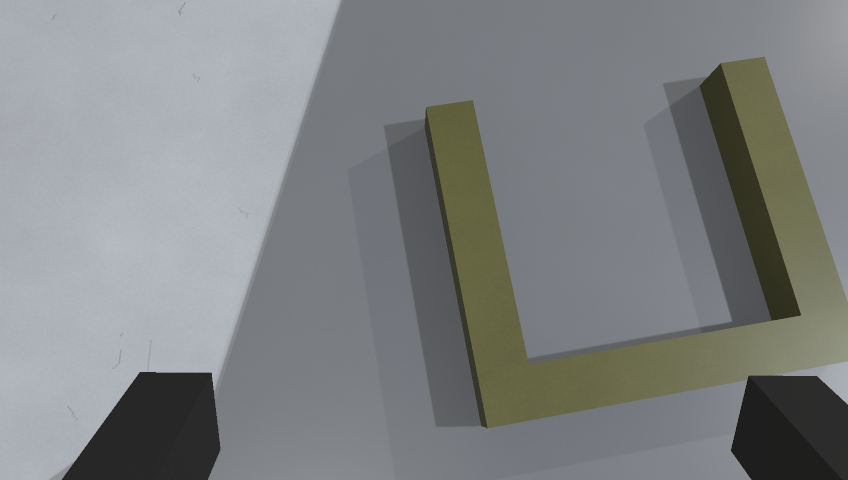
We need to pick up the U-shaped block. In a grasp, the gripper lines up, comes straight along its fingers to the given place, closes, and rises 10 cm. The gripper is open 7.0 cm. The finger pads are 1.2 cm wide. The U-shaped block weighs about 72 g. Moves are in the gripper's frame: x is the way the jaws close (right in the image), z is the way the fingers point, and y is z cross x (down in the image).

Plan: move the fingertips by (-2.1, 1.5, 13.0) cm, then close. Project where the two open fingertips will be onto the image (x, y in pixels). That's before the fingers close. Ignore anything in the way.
(270, 209) and (478, 211)

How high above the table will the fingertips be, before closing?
0.9 cm

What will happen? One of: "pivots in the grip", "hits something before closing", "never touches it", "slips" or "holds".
hits something before closing
